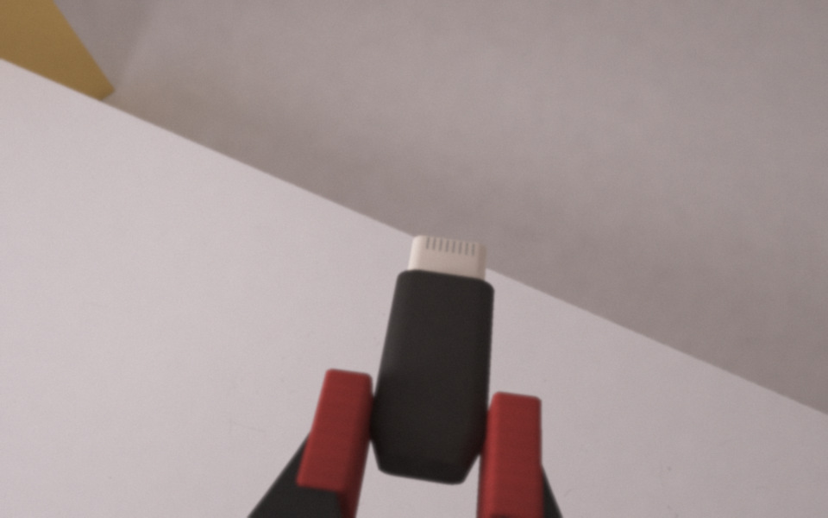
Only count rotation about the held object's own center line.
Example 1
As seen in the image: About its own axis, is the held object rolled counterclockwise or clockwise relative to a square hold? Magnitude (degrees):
Clockwise, 2°
